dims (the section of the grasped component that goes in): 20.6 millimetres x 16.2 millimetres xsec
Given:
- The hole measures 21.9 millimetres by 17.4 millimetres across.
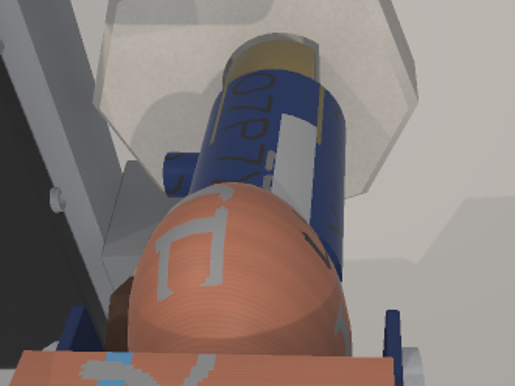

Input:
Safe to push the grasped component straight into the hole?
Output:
Yes. It's lined up and straight, so push it straight in.
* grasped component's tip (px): (283,90)
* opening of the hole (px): (283,90)
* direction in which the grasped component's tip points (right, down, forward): [0.05, -0.72, 0.69]

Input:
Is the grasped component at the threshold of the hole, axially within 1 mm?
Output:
yes
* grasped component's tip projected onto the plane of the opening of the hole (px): (283,90)
